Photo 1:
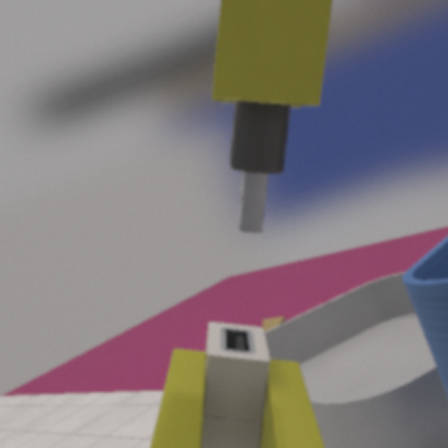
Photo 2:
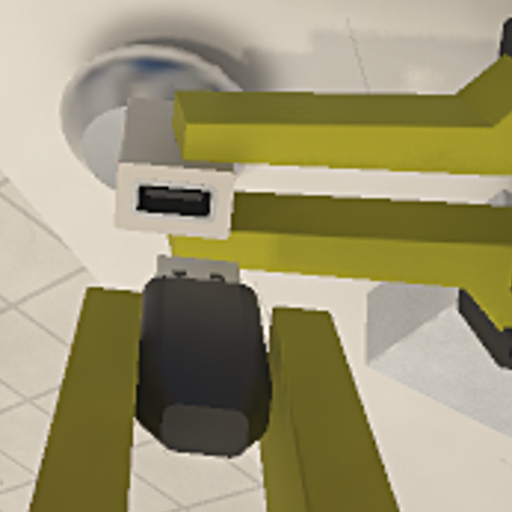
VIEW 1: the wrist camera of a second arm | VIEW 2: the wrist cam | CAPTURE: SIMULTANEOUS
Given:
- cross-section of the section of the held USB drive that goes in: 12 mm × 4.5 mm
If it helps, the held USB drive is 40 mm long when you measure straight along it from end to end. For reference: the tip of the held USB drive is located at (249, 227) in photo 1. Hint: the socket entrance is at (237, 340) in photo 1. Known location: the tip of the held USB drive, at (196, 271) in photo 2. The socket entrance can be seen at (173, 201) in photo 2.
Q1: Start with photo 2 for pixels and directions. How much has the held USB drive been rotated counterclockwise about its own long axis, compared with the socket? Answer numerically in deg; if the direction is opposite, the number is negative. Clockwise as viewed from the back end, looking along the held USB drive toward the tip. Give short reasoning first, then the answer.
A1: Across its tip, its midline runs from (156, 267) to (237, 275)
Matched to the socket, that would run from (156, 267) to (237, 275)
So it's rolled about 0°
Final answer: 0
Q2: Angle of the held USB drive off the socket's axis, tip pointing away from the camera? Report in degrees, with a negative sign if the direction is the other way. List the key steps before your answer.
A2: If it were straight, the held USB drive would be seen about 27° from end-on
It's seen about 27° from end-on
Its back end leans 27 - 27 = 0°
Final answer: 0
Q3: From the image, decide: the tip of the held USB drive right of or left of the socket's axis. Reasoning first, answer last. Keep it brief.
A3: Tip at (196, 271), socket at (173, 201)
Gap along the axis ≈ 25.4 mm
Pushed straight in, it lands at (194, 203)
Its miss has a component of 20.4 px right
Scale that way ≈ 5.84 px/mm
Offset = 20.4 / 5.84 = 3.5 mm
Final answer: right
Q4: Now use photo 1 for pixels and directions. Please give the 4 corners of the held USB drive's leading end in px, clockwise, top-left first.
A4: (237, 221), (258, 223), (262, 234), (239, 232)
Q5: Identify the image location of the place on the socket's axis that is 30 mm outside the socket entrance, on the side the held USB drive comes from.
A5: (251, 203)
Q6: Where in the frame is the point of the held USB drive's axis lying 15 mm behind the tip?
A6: (256, 154)
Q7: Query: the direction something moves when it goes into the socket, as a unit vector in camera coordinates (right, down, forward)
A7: [-0.08, 0.99, 0.15]
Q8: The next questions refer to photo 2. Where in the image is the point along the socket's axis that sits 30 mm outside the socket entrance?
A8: (173, 282)
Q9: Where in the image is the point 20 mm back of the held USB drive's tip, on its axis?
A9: (200, 341)
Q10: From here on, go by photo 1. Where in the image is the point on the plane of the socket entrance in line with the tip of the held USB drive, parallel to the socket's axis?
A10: (237, 346)
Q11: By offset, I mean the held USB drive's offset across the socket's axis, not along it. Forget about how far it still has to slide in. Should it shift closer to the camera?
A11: No
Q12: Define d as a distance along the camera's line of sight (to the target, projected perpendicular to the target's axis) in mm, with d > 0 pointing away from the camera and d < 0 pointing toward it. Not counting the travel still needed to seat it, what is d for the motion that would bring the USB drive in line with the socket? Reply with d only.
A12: 3.5
